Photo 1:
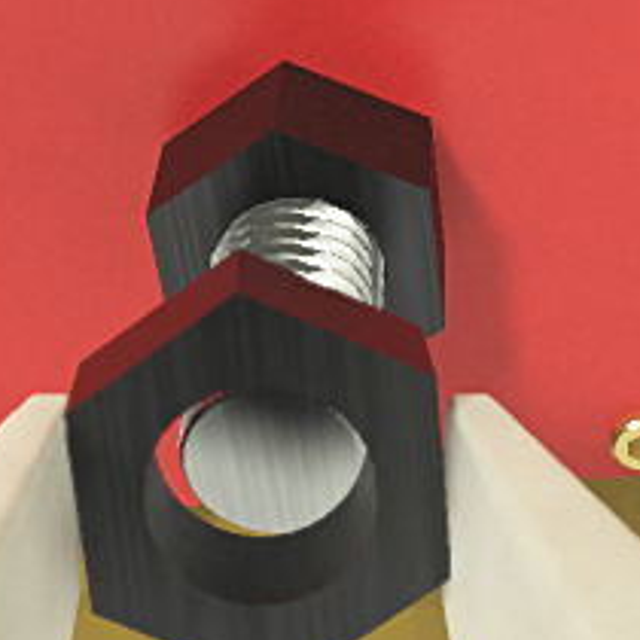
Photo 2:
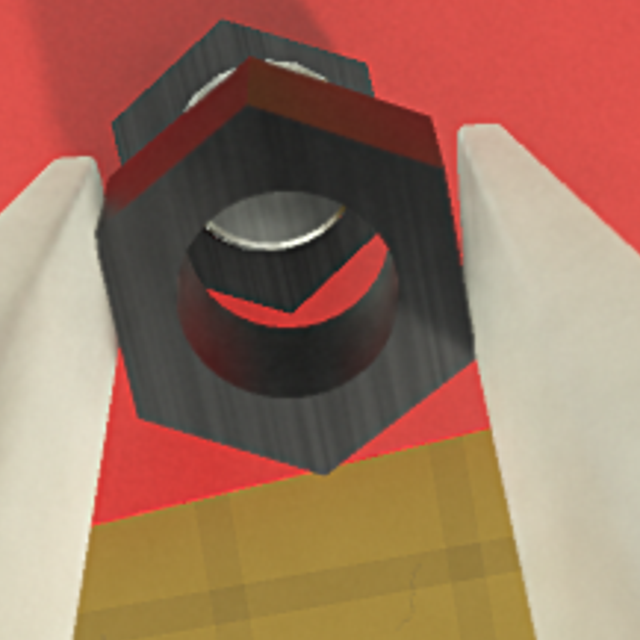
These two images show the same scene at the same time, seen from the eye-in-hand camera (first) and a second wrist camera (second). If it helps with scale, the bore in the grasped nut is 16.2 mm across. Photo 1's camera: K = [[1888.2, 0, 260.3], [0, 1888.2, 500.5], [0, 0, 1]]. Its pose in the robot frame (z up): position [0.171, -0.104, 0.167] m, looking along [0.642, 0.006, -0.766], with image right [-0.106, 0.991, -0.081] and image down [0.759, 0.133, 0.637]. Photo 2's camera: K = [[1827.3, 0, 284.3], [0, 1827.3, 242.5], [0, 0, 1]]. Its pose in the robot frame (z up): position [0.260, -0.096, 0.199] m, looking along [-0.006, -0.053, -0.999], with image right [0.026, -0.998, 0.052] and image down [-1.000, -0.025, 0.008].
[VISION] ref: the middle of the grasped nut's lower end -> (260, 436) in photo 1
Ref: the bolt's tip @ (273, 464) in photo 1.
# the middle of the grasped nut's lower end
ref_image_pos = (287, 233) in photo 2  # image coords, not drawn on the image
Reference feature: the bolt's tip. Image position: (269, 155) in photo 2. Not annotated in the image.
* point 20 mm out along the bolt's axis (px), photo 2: (282, 143)
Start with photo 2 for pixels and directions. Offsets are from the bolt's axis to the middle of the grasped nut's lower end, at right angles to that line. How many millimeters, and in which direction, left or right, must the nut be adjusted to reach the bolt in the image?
1.2 mm, left
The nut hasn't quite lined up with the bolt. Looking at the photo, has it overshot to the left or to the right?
It has overshot to the right.
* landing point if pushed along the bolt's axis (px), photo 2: (284, 233)
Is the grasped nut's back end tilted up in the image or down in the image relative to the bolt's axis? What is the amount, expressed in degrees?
down, 20°
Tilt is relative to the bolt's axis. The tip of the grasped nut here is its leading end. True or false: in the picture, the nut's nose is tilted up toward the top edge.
True
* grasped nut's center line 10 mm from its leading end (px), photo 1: (260, 481)
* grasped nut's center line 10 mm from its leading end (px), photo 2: (287, 279)
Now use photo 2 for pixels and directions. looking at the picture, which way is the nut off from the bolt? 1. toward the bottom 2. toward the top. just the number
1
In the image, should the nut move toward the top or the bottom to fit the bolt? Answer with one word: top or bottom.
top
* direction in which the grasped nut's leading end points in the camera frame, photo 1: [0.00, -0.35, 0.94]
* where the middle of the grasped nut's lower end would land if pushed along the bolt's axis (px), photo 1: (265, 399)
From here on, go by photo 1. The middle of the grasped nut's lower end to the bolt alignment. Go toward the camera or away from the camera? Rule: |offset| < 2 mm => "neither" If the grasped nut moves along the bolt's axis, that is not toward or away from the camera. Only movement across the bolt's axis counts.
away
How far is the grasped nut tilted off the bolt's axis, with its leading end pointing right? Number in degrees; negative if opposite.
-3
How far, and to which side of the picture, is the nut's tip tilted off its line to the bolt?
3° to the left
